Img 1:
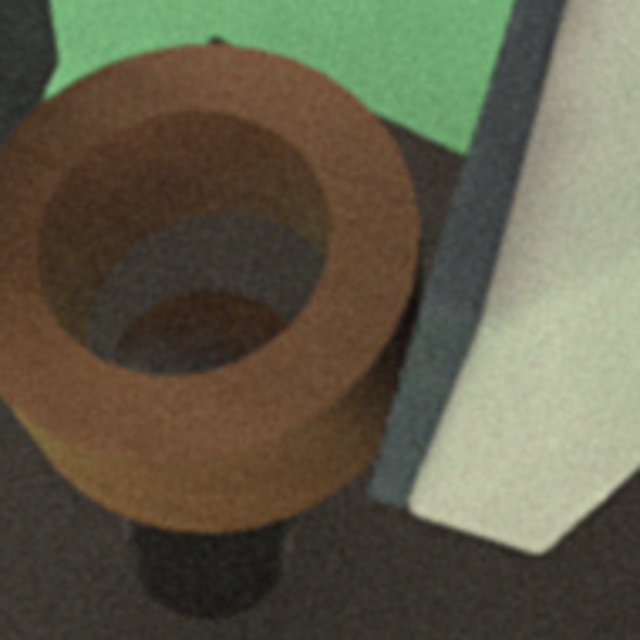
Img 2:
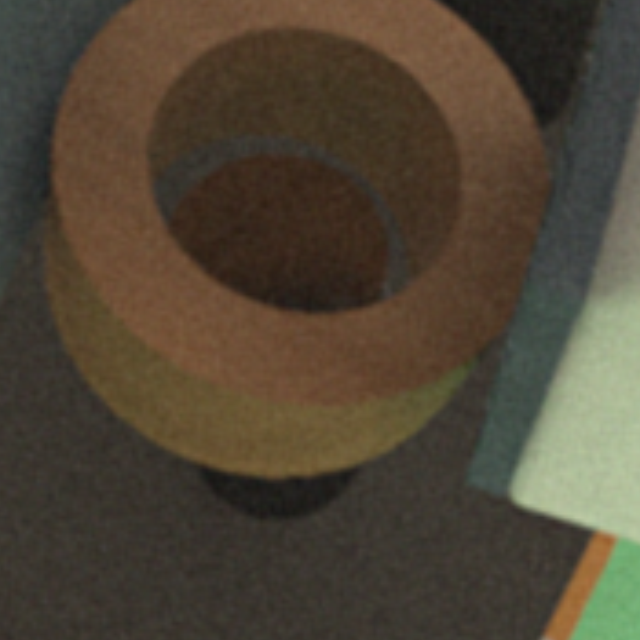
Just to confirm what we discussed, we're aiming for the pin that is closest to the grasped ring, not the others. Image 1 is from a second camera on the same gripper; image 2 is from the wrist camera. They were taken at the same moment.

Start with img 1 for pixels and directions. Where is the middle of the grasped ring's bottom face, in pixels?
(216, 328)

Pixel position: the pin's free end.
(211, 388)

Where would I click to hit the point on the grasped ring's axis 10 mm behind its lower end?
(192, 264)

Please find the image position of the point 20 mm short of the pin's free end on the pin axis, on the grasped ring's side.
(212, 267)

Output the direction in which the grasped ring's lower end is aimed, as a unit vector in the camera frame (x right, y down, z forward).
[0.17, 0.49, 0.86]

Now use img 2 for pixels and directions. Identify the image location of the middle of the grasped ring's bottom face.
(269, 259)

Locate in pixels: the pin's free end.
(275, 252)

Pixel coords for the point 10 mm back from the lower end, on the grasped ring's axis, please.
(295, 193)

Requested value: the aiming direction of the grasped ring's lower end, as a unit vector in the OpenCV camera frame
[-0.17, 0.45, 0.88]

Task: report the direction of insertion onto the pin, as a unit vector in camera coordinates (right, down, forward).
[0.00, 0.48, 0.88]

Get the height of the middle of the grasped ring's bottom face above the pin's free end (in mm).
4.5

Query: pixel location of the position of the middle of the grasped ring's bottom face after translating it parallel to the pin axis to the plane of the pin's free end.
(270, 288)

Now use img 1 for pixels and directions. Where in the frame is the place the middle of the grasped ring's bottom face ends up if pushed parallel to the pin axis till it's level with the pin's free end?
(216, 353)

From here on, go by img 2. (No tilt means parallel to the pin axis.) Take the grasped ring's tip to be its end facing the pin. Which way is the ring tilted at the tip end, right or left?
Left

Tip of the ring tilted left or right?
Left

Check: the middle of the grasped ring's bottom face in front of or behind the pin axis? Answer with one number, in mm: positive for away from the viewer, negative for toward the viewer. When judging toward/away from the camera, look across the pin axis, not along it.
-2.7

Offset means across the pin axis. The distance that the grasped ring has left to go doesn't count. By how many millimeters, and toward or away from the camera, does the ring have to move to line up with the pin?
2.7 mm away from the camera.

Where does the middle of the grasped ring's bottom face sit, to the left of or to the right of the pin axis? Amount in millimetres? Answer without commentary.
0.4 mm left

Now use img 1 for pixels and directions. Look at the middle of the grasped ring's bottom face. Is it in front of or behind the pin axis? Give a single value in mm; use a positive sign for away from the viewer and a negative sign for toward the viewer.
+2.7
